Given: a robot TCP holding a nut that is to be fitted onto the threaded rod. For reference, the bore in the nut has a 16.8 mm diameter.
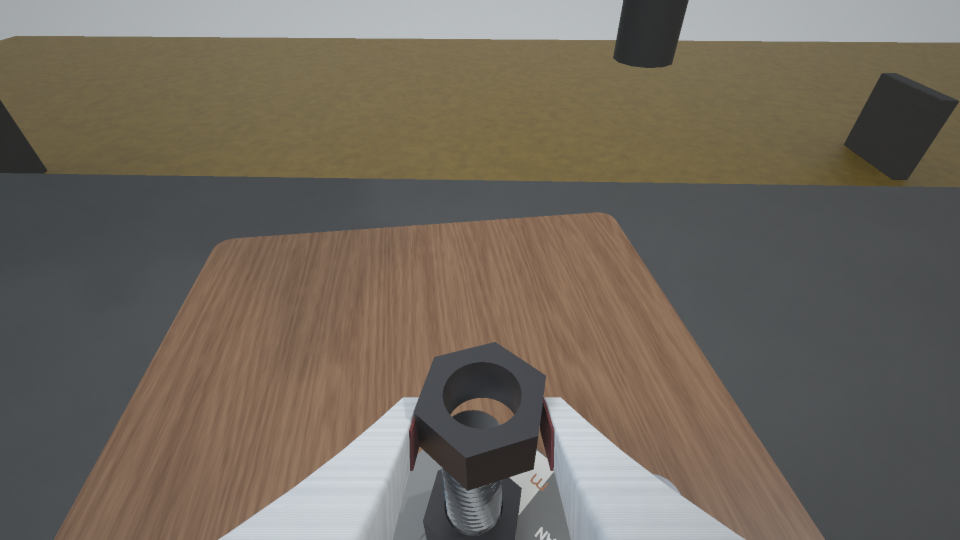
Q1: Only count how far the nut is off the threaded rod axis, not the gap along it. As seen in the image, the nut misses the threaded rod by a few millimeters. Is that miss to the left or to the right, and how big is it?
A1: To the right, 2.5 mm
